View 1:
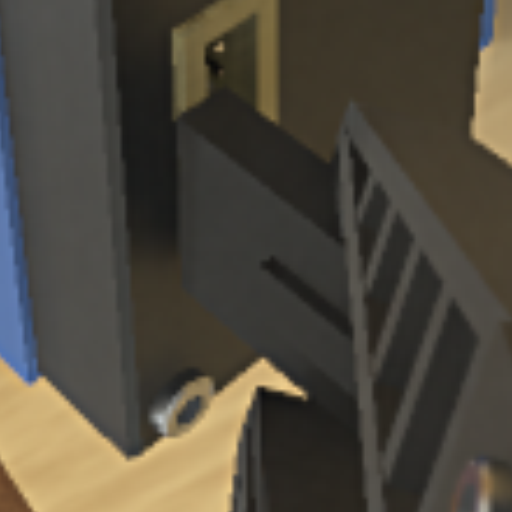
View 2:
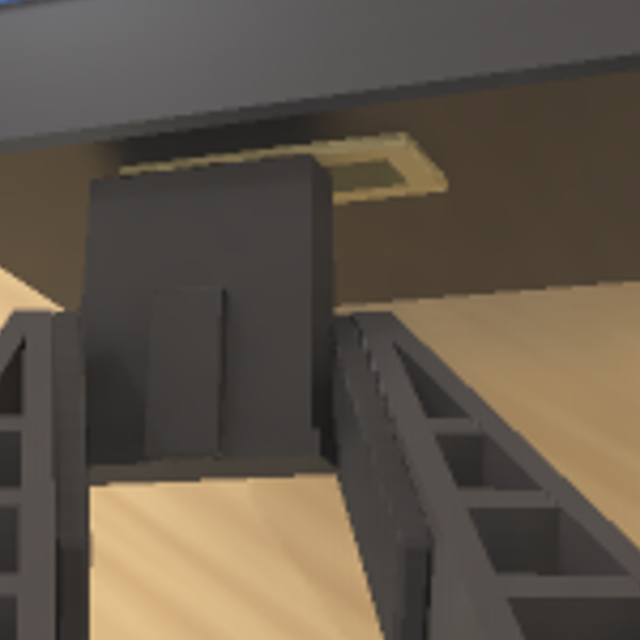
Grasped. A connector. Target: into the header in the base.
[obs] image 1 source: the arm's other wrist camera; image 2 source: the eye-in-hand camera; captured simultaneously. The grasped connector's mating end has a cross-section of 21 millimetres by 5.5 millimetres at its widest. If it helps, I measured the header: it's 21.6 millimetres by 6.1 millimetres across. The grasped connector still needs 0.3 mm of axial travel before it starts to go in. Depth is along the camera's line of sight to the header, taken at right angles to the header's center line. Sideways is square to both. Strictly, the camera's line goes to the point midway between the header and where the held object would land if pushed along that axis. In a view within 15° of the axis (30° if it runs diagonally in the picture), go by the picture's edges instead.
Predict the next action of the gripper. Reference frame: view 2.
Move the connector 6 mm to the right and 2 mm further from the camera. Then guide it straight in.

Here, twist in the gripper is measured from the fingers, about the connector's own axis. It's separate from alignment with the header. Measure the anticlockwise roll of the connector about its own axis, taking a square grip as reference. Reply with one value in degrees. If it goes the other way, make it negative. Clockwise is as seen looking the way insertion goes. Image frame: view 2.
+27
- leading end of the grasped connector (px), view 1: [200, 187]
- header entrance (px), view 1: [233, 118]
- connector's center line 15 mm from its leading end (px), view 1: [322, 285]
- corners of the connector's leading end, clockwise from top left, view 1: [174, 115], [223, 83], [224, 253], [178, 285]
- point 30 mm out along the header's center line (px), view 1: [498, 320]
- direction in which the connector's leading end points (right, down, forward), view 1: [-0.68, -0.41, 0.61]
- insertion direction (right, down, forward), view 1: [-0.69, -0.42, 0.60]
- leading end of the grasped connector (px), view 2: [210, 176]
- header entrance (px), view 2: [283, 185]
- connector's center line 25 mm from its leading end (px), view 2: [200, 463]
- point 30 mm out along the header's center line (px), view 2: [276, 534]
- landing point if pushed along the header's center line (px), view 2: [210, 173]
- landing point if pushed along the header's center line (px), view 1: [198, 185]
